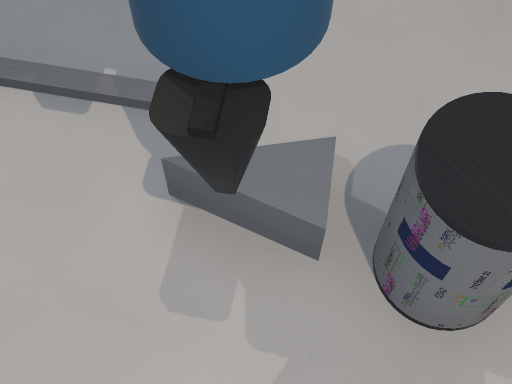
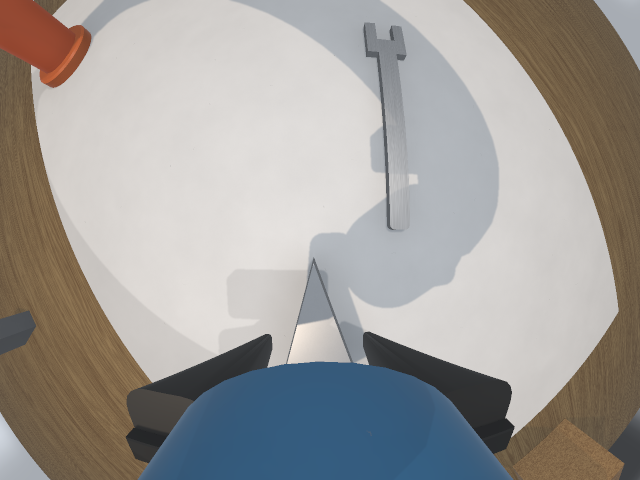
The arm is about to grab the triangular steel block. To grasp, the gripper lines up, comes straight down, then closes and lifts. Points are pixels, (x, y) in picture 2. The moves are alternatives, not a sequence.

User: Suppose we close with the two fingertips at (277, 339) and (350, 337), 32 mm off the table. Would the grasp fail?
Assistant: No.

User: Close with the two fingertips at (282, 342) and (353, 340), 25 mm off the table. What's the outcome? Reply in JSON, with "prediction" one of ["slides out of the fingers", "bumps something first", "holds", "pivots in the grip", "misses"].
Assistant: {"prediction": "holds"}
